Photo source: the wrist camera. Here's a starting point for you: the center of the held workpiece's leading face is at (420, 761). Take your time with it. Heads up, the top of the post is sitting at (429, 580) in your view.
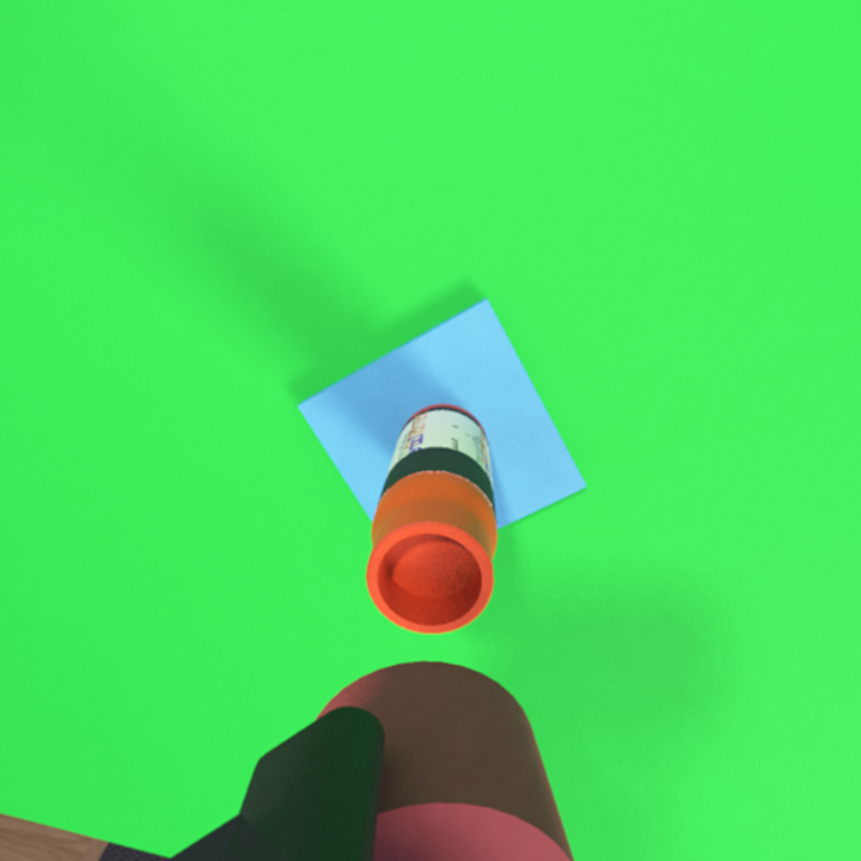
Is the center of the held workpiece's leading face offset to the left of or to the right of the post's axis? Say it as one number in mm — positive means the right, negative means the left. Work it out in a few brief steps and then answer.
Leading end at (420, 761), post at (429, 580)
Gap along the axis ≈ 43.4 mm
Pushed straight on, it lands at (434, 596)
Its miss has a component of 6.7 px to the right
Scale that way ≈ 4.66 px/mm
Offset = 6.7 / 4.66 = 1.4 mm
So: 1.4

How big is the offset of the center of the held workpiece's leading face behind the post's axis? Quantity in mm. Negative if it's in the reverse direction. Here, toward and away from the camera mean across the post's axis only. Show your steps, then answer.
Leading end at (420, 761), post at (429, 580)
Gap along the axis ≈ 43.4 mm
Pushed straight on, it lands at (434, 596)
Its miss has a component of 14.5 px away from the viewer
Scale that way ≈ 4.07 px/mm
Offset = 14.5 / 4.07 = 3.6 mm
So: 3.6

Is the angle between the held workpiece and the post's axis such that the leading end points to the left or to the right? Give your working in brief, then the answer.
Leading end at (420, 761)
10 mm back along its center line: (424, 819)
If it were straight, that would be at (415, 823)
The difference has a component of 9.0 px to the right
At about 7.58 px/mm, that's 9.0 / 7.58 = 1.2 mm
Its tail end leans asin(1.2 / 10) = 7° that way, so its leading end points to the left
So: Left

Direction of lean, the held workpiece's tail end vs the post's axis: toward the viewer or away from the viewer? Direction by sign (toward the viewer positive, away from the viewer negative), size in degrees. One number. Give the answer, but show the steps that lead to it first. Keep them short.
If it were straight, the held workpiece would be seen about 46° from end-on
It's seen about 43° from end-on
Its tail end leans 46 - 43 = 3° toward the viewer, so its leading end points away from the viewer
So: 3

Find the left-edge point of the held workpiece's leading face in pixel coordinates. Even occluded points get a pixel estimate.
(303, 759)

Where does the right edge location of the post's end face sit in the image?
(490, 587)

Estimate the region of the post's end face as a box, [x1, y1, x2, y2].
[368, 525, 490, 633]

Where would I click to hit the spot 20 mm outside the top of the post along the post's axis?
(423, 639)
